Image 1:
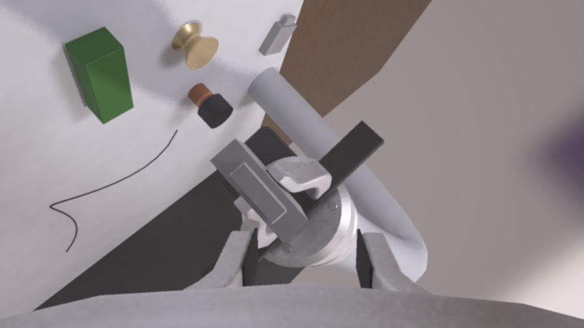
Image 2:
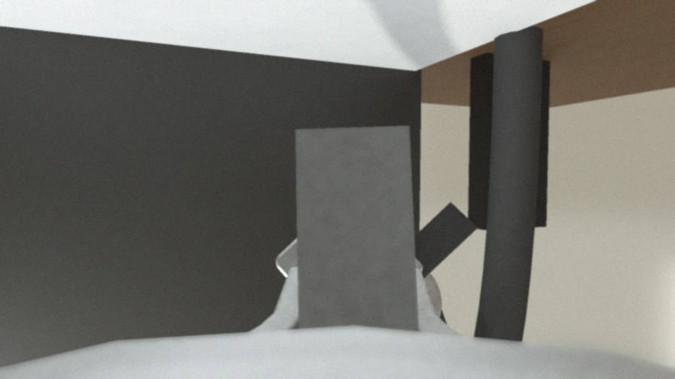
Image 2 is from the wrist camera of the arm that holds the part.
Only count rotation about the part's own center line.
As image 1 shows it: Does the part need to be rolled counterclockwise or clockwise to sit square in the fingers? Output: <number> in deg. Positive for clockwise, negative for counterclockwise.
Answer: -2
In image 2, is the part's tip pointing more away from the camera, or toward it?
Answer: Away
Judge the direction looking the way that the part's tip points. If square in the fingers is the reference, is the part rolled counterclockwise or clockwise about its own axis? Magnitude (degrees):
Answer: Counterclockwise, 2°
